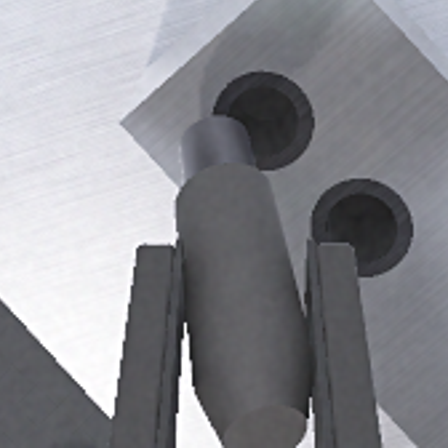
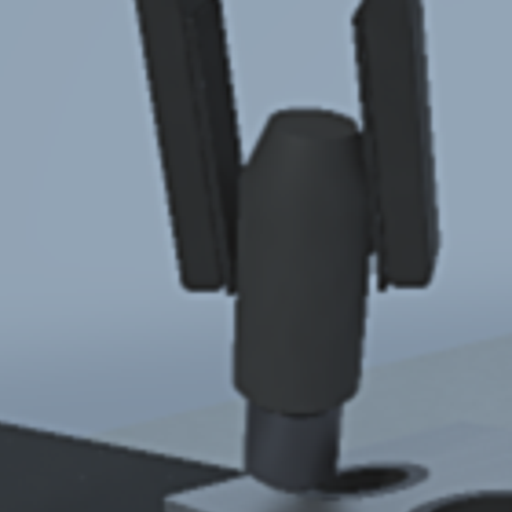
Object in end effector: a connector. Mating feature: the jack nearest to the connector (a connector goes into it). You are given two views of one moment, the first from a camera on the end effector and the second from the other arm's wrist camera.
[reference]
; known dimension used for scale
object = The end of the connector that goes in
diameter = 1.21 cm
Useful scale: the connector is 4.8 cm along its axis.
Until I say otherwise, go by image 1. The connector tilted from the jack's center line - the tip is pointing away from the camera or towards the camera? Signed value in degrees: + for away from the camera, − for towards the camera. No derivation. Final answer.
-16.1
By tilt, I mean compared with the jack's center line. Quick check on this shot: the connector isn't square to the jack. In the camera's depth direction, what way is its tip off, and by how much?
Toward the camera, 16.1°
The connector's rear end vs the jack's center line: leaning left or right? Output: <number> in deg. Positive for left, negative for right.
-15.9
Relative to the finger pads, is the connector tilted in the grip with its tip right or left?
Left
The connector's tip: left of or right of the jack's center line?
Left
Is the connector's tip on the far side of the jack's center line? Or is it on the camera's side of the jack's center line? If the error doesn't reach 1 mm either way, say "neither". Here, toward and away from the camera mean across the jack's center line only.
Far side
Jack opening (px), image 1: (263, 121)
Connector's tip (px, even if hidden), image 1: (212, 136)
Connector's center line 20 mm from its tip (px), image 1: (230, 234)
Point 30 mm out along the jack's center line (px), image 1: (253, 219)
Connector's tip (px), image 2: (290, 474)
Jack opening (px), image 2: (361, 480)
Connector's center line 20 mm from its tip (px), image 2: (299, 337)
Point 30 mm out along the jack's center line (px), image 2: (336, 251)
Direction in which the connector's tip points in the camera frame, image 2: [-0.13, 0.89, 0.43]
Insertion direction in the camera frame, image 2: [0.09, 0.99, 0.13]
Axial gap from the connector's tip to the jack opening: 2 mm
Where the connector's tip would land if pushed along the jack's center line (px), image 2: (292, 489)
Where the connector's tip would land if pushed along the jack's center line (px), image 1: (214, 130)
